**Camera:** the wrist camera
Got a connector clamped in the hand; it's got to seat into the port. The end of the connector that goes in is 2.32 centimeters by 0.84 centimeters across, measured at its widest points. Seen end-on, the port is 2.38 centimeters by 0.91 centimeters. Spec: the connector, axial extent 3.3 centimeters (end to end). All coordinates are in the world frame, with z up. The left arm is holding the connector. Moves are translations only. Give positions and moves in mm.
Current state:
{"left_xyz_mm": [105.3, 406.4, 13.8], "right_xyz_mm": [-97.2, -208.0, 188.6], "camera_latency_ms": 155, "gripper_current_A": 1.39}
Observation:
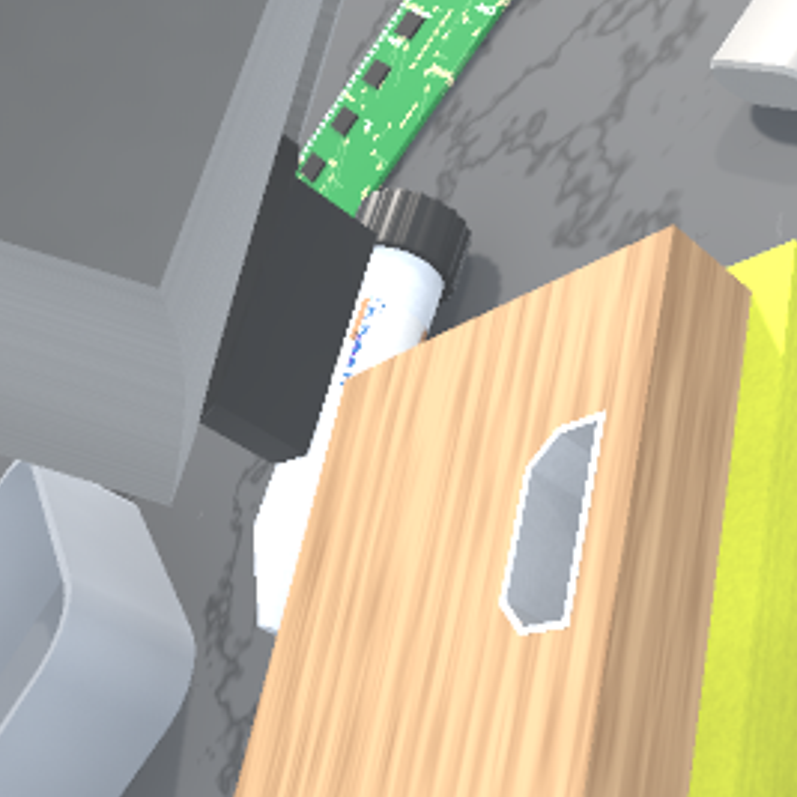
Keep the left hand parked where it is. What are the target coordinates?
[105.3, 406.4, 13.8]

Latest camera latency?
155 ms
